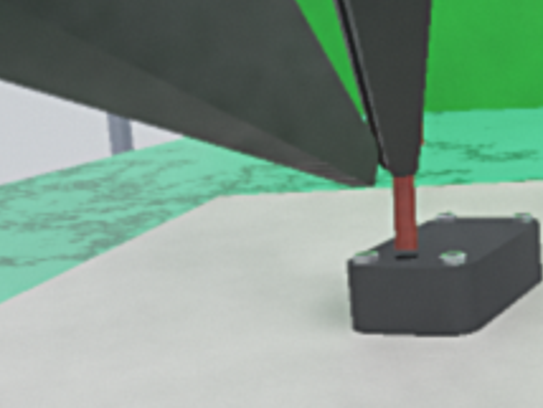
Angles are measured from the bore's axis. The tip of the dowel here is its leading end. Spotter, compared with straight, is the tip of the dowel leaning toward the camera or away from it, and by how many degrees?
Toward the camera, 11°
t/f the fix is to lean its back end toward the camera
true
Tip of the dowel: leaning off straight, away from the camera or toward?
Toward
